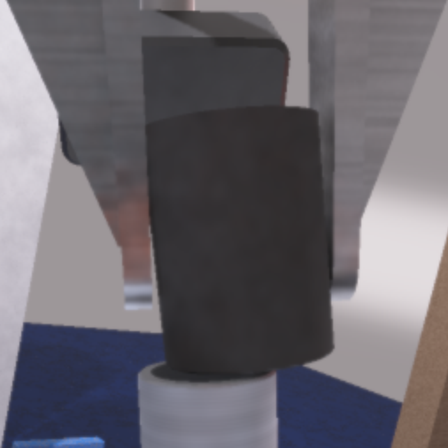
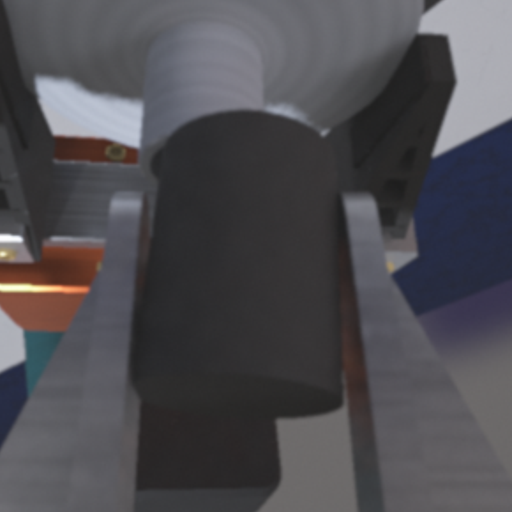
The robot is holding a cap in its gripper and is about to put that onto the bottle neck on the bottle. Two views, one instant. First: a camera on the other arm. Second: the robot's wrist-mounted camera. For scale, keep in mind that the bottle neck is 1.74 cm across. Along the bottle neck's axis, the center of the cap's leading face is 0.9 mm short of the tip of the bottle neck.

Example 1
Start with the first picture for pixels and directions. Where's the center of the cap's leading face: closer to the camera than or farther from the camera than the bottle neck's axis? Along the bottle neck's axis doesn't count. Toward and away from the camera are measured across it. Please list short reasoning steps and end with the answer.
The first picture: leading end at [249, 355], bottle neck at [207, 369]
The second picture: leading end at [248, 160], bottle neck at [202, 168]
Let g be the gap along the axis, d the offset away from the first picture's camera, and s the offset to the right in the first picture
s ≈ 5.5 mm
In the first picture it looks 1.7 mm out along the axis: 0.98 g + 0.21 d - 0.01 s = 1.7
In the second picture it looks -1.1 mm out along the axis: 0.85 g - 0.52 d + 0.06 s = -1.1
Solving: g = 0.9 mm, d = 4.2 mm
Answer: farther
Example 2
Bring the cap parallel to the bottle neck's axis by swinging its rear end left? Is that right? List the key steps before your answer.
Leading end at [249, 355]
20 mm back along its center line: [235, 201]
If it were straight, that would be at [246, 200]
The difference has a component of 10.6 px left
At about 7.86 px/mm, that's 10.6 / 7.86 = 1.3 mm
Its rear end leans asin(1.3 / 20) = 4° that way, so its leading end points right
Answer: no
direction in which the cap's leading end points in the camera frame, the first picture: [0.09, 0.98, 0.16]
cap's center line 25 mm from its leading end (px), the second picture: [238, 355]
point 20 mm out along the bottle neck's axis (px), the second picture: [199, 312]
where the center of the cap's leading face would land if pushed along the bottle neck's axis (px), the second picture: [248, 154]
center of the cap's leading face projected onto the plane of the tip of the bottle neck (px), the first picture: [249, 361]
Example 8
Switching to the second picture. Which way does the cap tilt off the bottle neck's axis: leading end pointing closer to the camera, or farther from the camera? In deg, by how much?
0°
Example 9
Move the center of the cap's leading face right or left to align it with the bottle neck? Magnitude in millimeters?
left, 6.1 mm
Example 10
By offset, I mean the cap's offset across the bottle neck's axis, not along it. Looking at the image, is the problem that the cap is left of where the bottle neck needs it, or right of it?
It's right of it.
